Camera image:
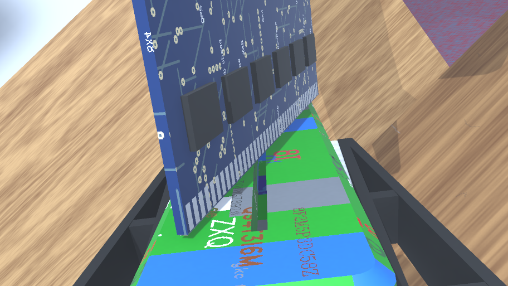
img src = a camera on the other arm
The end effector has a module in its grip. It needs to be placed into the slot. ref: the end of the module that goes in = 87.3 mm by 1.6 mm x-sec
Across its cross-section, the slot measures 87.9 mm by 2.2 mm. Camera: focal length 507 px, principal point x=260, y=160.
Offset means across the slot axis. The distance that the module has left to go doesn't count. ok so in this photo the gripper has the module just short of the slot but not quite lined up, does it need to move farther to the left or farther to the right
farther to the left

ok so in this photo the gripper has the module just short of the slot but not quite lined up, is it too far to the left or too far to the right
too far to the right

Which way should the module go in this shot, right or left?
It should go left.

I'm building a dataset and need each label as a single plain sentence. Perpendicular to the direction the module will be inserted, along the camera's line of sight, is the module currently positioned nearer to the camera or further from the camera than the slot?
It is positioned nearer to the camera.

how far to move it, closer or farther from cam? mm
farther, 3 mm
